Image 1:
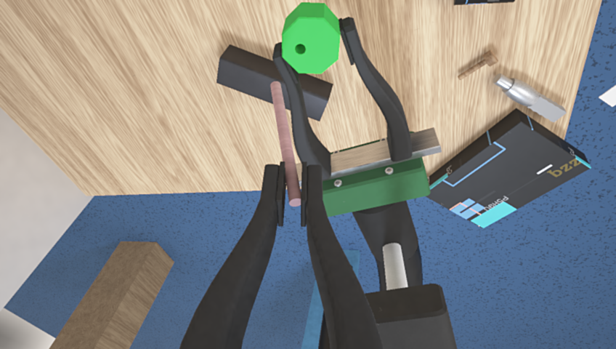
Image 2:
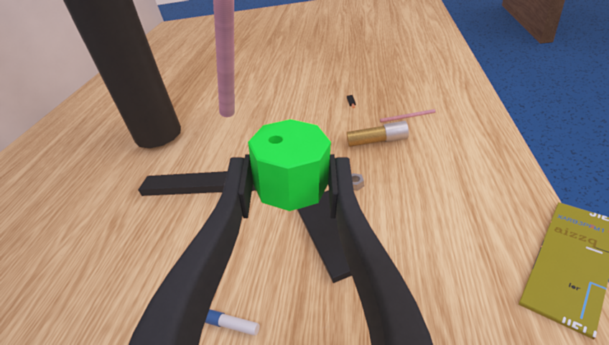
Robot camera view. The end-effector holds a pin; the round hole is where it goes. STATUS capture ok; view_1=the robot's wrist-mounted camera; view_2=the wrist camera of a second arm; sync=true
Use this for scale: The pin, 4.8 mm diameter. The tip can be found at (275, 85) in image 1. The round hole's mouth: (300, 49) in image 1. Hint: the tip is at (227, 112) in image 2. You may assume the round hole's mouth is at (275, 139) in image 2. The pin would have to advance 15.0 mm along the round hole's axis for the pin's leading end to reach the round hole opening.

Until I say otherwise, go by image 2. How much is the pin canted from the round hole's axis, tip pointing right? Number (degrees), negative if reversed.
-6

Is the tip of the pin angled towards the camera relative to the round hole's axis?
No

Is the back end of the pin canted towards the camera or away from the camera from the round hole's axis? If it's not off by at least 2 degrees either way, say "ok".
Towards

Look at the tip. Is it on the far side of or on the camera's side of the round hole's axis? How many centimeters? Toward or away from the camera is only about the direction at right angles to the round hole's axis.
0.4 cm to the camera's side

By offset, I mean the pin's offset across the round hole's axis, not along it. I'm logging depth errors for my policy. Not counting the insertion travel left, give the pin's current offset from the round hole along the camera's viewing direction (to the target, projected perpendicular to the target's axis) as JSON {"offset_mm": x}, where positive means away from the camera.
{"offset_mm": -4}

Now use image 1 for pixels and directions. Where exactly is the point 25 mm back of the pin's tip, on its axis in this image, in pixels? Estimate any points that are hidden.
(281, 121)

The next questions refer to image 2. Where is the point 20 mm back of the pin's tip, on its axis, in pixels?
(225, 57)

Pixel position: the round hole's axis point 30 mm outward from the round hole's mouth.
(270, 57)

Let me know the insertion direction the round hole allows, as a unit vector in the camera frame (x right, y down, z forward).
[0.00, 0.76, 0.65]

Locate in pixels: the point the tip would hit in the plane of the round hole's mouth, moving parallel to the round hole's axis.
(233, 150)

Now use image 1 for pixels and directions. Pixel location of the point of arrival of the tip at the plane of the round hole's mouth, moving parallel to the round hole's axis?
(278, 70)

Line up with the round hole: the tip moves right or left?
Right

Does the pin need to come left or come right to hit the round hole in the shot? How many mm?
Right, 8 mm
